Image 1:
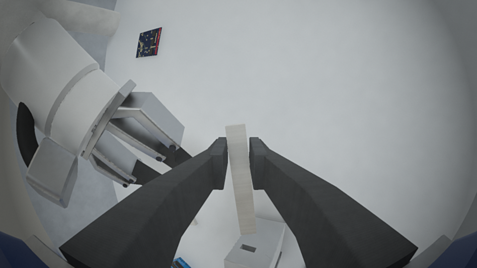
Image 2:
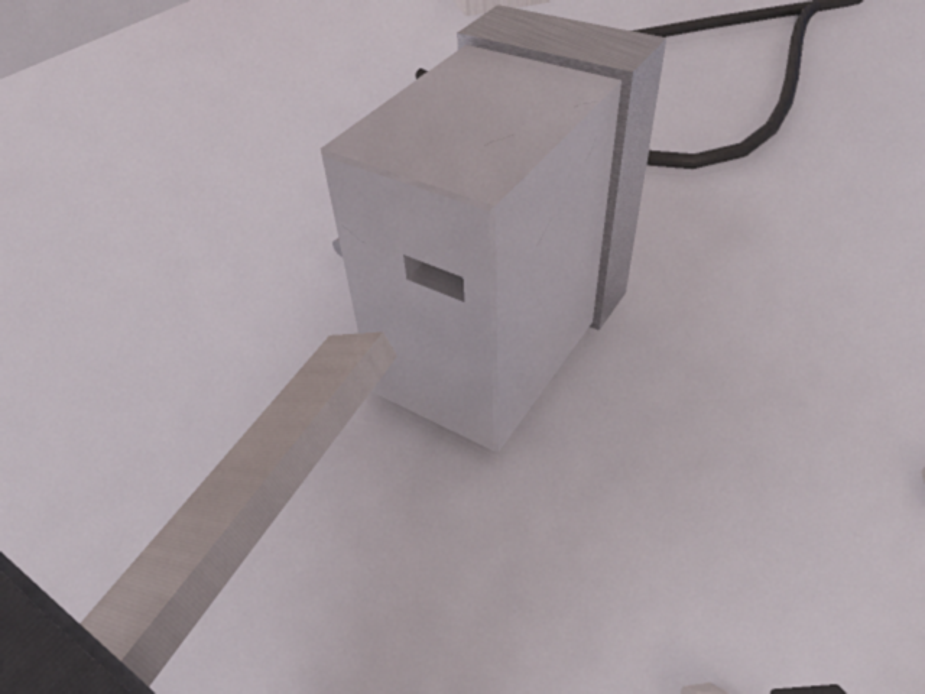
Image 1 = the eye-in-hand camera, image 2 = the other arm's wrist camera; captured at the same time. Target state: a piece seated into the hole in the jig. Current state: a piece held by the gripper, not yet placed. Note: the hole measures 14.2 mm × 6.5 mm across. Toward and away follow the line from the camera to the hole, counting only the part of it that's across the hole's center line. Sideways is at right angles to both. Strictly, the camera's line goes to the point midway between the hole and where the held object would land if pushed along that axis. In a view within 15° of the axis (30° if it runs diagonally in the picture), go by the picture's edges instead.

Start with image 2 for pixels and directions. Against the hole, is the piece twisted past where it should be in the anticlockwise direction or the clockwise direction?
anticlockwise
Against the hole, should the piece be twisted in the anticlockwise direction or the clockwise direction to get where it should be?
clockwise
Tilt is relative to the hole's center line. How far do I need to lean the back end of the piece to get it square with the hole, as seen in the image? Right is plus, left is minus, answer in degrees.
-5°
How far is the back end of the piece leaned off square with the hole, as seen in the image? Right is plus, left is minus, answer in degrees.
5°
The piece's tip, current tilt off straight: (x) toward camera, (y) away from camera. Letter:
y
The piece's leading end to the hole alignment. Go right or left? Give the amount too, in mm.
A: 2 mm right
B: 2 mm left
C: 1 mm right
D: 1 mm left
C
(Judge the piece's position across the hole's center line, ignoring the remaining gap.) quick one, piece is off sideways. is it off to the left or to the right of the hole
to the left
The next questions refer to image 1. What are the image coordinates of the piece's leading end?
(248, 232)
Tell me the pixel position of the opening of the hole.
(248, 248)
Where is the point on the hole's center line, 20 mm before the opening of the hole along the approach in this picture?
(248, 233)
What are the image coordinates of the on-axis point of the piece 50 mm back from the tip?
(242, 180)
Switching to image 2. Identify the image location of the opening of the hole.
(433, 278)
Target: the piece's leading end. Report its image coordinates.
(363, 344)
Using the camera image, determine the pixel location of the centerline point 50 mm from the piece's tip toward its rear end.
(170, 583)
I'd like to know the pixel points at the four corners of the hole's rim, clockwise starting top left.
(403, 254), (463, 277), (464, 302), (406, 279)
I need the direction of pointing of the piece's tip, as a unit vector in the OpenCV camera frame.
[0.43, -0.65, 0.63]
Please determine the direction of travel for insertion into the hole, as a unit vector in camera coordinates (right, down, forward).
[0.54, -0.62, 0.57]
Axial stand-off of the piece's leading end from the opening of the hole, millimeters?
22 mm
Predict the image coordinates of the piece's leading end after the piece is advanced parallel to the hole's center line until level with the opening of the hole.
(433, 274)
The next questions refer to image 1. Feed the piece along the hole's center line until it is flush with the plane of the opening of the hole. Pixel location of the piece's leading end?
(247, 249)
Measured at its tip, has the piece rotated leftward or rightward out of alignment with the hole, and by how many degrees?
Rightward, 7°
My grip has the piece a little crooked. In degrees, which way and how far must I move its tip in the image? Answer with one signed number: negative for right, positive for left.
7°
